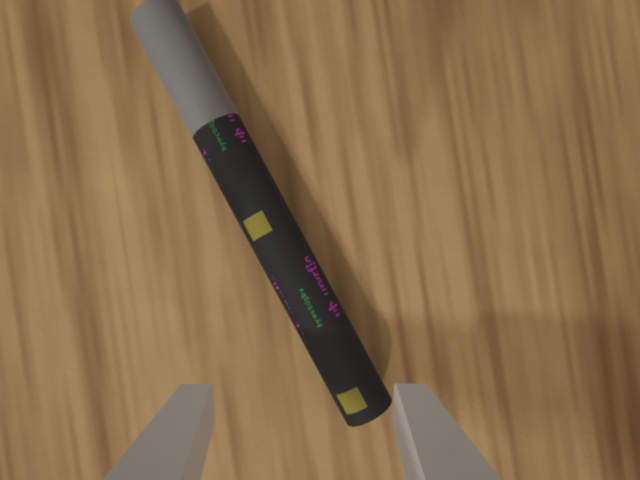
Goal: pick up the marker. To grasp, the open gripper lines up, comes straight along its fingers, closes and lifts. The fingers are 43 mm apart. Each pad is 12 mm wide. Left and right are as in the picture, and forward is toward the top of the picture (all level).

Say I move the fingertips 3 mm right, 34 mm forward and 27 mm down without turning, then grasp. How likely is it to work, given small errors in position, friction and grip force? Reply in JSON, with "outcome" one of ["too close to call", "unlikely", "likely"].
{"outcome": "unlikely"}

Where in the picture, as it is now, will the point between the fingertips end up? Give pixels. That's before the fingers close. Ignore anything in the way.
[313, 256]

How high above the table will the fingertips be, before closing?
15 mm

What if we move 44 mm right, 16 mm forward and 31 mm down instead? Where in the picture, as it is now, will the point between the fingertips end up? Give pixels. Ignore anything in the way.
[448, 314]

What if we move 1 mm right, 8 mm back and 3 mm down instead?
[309, 427]
